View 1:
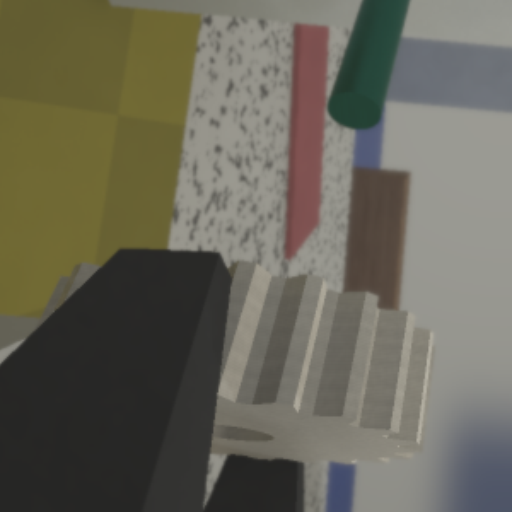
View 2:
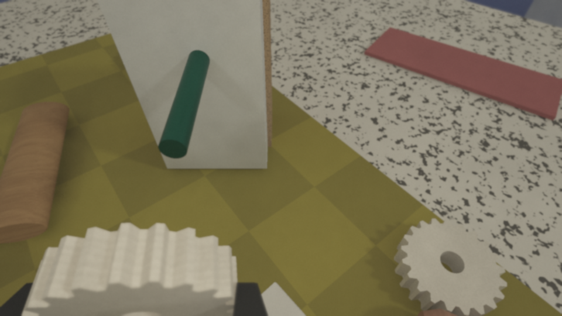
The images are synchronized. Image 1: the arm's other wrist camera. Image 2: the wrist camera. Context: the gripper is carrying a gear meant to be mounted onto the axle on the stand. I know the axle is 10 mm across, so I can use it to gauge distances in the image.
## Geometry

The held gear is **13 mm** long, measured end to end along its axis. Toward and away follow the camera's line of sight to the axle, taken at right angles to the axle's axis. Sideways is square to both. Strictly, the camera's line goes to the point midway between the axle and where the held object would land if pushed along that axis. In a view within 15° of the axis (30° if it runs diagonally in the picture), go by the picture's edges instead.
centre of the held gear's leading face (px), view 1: (257, 326)
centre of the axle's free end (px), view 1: (354, 111)
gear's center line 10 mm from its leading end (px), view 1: (235, 404)
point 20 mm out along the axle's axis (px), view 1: (327, 202)
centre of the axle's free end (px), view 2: (172, 149)
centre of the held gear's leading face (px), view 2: (147, 268)
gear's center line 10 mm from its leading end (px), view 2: (142, 305)
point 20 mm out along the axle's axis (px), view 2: (158, 196)
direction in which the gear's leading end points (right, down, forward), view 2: [-0.14, -0.75, 0.65]
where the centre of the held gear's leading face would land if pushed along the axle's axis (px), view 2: (177, 158)
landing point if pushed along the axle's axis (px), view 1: (328, 111)

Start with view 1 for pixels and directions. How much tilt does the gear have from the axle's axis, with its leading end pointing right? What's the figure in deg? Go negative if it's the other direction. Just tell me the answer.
-2

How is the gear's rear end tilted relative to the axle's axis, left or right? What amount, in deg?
right, 2°

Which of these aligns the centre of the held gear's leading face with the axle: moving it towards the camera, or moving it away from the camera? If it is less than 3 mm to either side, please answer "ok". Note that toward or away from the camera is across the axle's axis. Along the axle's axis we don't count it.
ok

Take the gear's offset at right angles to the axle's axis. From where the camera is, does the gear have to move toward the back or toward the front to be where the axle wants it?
front

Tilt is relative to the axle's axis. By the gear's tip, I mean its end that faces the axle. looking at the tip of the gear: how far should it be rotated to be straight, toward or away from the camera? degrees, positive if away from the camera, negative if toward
+8°

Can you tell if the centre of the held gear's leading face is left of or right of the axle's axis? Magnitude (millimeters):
left, 4.3 mm

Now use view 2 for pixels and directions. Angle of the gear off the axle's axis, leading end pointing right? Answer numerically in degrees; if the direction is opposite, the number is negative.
-7

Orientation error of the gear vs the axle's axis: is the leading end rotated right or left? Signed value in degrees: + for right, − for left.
-7
